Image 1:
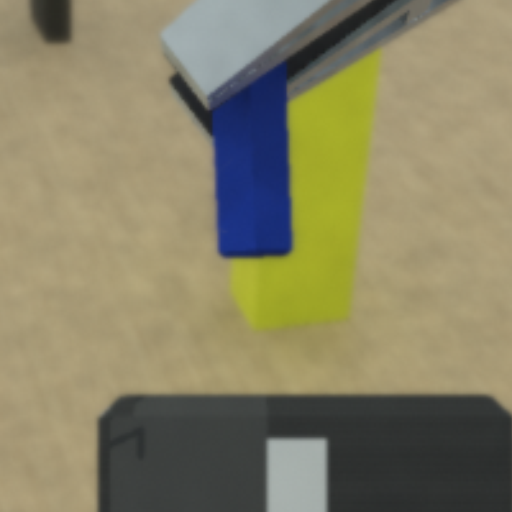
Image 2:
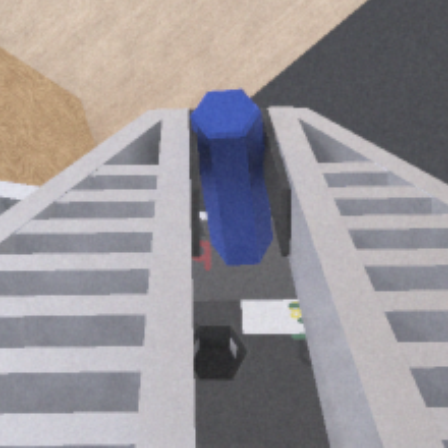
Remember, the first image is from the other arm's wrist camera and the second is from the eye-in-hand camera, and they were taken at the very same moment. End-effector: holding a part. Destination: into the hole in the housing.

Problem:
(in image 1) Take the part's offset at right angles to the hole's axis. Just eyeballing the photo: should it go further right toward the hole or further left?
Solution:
It should go further right.

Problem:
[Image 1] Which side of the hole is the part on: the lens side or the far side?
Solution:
the far side

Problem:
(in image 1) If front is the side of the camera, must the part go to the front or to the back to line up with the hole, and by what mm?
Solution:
To the front, 3 mm.

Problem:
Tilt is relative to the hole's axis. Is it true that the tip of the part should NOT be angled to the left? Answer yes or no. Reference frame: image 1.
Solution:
no

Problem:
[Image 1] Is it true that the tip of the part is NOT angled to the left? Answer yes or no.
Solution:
yes

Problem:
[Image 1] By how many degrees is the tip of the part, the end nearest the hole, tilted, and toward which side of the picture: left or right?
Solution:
2° to the right

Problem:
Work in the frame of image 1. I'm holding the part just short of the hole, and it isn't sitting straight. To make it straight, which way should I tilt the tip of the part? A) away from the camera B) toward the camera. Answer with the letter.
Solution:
B

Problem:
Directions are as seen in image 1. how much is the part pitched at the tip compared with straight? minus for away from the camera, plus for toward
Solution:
-6°

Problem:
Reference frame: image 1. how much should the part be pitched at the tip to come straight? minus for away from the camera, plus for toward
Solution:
+6°
